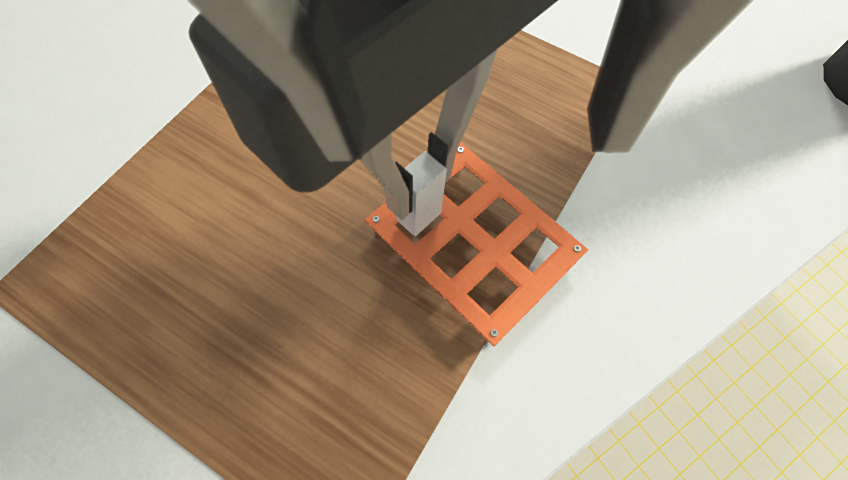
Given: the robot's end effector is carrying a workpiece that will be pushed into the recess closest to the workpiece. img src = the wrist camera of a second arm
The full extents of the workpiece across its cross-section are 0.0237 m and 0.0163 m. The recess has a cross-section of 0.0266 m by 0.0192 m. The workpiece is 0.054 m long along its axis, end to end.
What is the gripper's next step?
It's lined up and straight, so slide it straight in.
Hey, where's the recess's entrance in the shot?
(419, 221)
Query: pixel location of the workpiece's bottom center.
(419, 217)
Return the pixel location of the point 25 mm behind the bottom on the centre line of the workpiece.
(419, 197)
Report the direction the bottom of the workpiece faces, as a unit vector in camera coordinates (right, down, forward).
[-0.03, 0.42, 0.91]
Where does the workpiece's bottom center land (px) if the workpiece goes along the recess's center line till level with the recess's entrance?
(418, 221)
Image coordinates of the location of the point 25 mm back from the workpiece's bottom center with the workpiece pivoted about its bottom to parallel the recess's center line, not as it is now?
(419, 197)
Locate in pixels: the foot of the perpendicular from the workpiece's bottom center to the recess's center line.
(419, 216)
